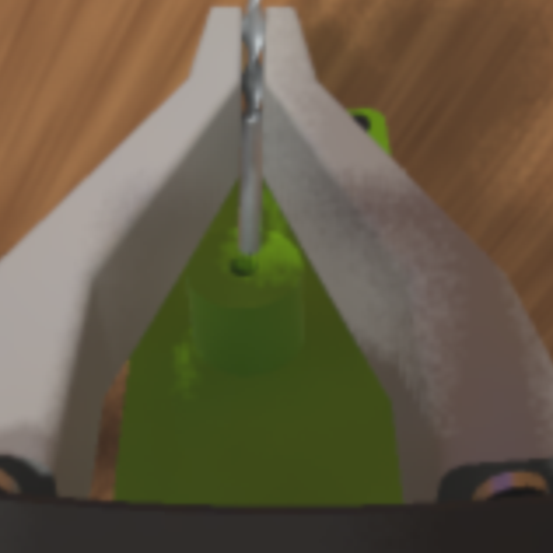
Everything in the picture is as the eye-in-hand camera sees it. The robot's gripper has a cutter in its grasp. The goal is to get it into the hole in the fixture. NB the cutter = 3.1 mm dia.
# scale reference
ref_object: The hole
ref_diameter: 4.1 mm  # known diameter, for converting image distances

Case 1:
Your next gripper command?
Swing the cutter's back end 4 deg left and 5 deg towards the camera, pivoting on its leading end. Move the cutter 1.0 mm left. Then guide it straight in.
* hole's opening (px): [243, 266]
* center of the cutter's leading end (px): [249, 249]
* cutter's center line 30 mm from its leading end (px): [252, 64]
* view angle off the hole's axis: 45 deg

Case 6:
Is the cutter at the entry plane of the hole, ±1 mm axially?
no
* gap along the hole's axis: 3.5 mm
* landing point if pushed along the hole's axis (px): [251, 266]
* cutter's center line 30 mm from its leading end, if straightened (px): [238, 76]
